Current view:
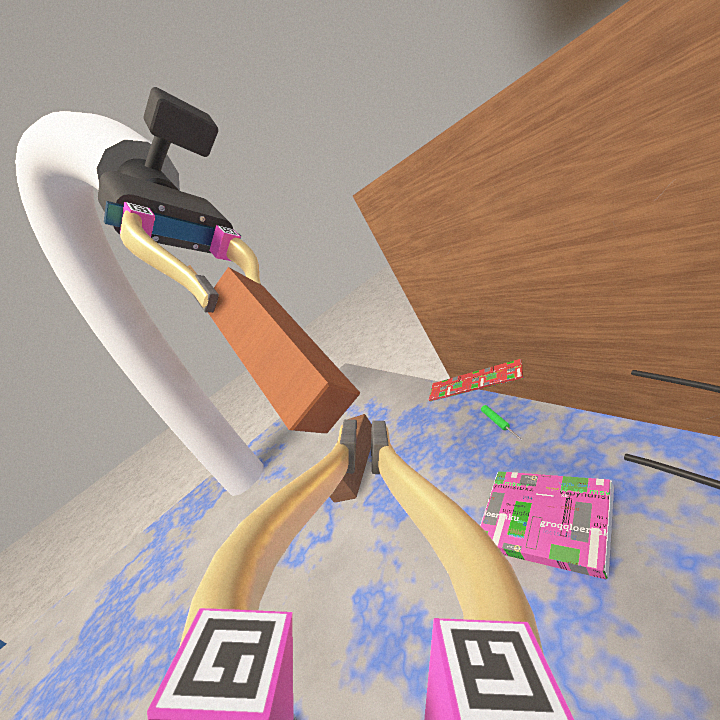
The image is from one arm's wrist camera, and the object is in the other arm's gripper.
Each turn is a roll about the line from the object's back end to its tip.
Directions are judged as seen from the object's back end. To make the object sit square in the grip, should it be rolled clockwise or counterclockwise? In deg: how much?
19° clockwise

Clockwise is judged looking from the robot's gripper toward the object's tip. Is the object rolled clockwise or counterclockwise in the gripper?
counterclockwise

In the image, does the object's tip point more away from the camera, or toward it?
toward
